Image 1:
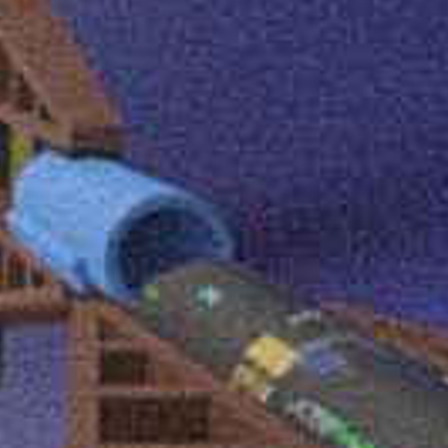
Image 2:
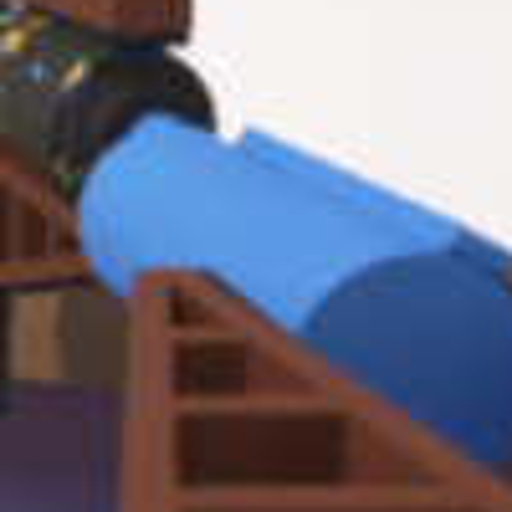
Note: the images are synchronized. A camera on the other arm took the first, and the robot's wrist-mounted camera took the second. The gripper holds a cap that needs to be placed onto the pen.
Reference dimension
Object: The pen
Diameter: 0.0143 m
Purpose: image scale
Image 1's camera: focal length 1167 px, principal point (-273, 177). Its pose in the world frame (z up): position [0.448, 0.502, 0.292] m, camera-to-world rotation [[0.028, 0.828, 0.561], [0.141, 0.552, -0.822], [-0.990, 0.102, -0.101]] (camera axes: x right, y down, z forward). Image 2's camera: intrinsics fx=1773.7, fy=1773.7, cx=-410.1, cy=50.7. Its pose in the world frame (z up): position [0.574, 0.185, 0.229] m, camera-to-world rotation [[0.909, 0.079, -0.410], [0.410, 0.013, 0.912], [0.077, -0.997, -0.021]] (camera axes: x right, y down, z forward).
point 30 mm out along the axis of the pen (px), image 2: (282, 219)
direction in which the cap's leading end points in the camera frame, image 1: [0.00, 0.15, -0.99]
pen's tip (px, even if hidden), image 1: (164, 302)
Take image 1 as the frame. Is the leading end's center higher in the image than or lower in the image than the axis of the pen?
higher
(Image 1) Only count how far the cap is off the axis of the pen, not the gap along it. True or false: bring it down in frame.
True
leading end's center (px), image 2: (168, 215)
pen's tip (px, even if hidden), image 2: (176, 155)
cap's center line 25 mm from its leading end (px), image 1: (112, 225)
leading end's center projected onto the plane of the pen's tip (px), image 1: (196, 274)
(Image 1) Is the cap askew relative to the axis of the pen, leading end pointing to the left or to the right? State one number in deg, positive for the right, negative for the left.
0
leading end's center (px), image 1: (168, 257)
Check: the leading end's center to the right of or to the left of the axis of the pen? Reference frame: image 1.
right
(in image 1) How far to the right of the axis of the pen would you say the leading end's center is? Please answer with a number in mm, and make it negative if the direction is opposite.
4.2
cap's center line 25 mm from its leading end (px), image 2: (263, 278)
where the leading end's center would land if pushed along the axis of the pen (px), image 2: (138, 193)
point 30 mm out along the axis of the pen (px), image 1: (96, 252)
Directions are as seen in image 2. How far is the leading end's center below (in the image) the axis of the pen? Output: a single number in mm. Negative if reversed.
4.2
